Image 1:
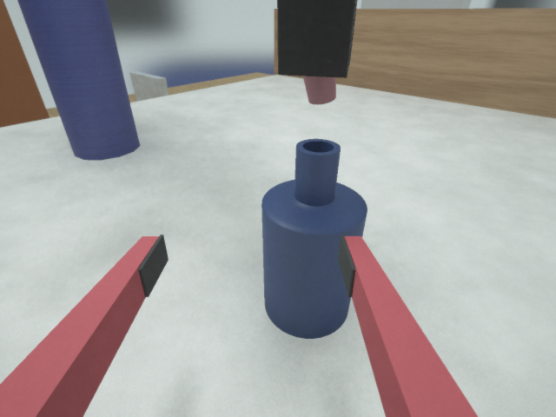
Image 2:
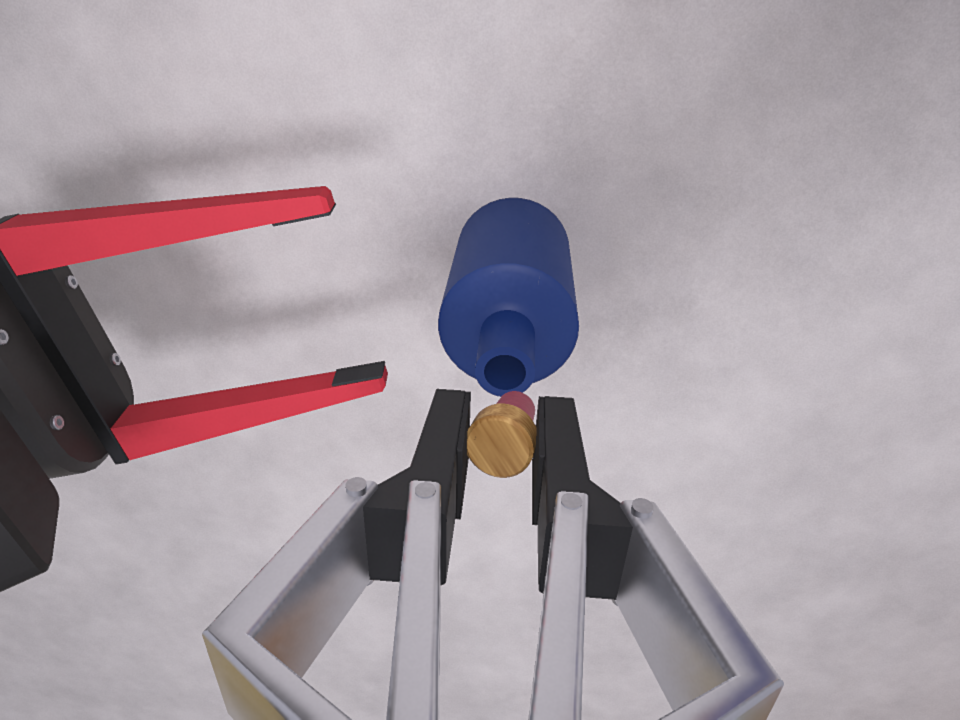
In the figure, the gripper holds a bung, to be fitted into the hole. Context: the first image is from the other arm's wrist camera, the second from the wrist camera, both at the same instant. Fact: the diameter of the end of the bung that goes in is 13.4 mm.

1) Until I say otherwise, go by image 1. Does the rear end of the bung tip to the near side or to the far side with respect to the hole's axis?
Near side

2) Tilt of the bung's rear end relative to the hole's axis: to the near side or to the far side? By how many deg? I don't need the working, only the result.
9.8 degrees to the near side

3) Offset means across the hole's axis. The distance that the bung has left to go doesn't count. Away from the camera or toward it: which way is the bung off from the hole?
away
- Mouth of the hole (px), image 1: (318, 146)
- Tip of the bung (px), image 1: (322, 98)
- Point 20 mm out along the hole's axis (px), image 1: (321, 100)
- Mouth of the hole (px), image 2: (504, 372)
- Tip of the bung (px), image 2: (516, 408)
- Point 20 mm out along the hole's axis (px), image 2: (502, 409)
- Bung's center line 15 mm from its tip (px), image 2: (505, 431)
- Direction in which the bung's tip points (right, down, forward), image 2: [0.24, -0.35, 0.90]
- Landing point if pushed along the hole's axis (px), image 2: (517, 372)
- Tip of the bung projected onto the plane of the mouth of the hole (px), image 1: (318, 143)
